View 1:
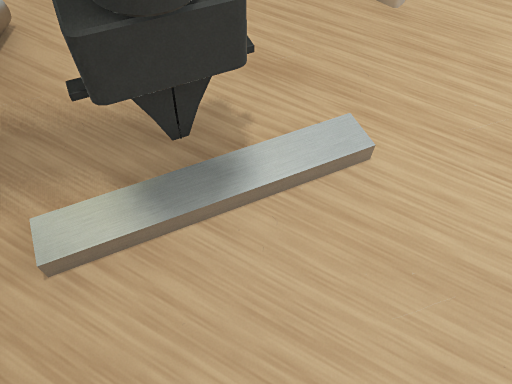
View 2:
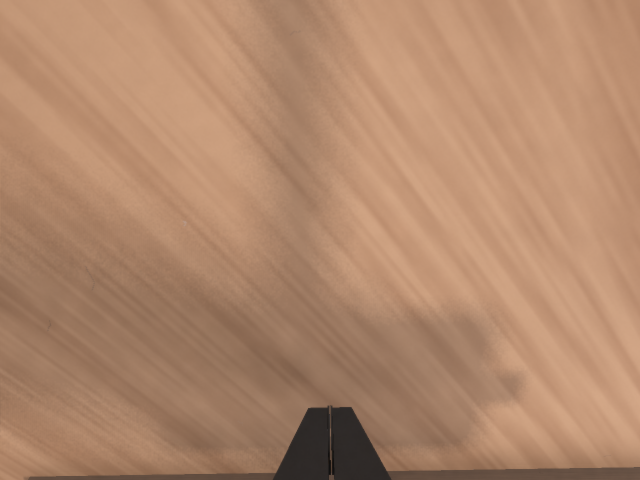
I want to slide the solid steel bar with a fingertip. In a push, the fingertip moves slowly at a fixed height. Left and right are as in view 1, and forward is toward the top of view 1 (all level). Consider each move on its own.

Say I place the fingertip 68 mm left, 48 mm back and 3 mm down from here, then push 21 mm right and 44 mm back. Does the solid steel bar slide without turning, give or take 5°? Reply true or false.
false

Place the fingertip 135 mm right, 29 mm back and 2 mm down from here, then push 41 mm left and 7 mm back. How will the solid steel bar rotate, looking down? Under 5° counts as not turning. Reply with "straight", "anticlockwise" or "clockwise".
straight

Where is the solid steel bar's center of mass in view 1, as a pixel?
(215, 186)

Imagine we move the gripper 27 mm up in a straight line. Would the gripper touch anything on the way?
No.

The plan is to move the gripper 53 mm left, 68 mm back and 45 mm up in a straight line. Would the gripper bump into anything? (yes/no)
no
